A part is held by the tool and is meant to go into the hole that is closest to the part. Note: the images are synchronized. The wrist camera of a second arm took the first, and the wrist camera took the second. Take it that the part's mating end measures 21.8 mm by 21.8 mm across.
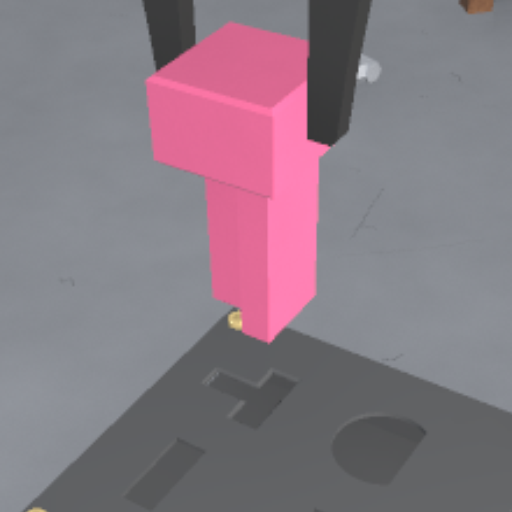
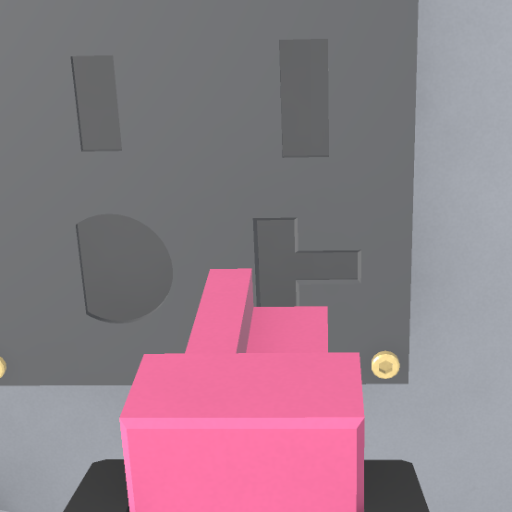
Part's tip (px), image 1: (255, 308)
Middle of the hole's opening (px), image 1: (243, 389)
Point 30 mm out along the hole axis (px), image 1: (239, 303)
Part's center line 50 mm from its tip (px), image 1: (250, 121)
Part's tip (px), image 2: (270, 318)
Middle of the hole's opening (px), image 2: (307, 267)
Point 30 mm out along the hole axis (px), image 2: (305, 325)
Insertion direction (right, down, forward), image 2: [0.05, -0.38, 0.92]
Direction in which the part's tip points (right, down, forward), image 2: [0.05, -0.38, 0.92]
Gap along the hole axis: 33 mm
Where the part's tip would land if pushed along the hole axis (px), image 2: (278, 257)
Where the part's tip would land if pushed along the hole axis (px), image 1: (258, 402)

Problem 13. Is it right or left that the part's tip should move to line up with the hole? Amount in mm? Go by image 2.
Right, 7 mm

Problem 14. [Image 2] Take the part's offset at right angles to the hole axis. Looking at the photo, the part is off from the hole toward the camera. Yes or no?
Yes

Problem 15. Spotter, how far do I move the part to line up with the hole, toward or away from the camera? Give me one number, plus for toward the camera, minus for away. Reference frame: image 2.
-2 mm
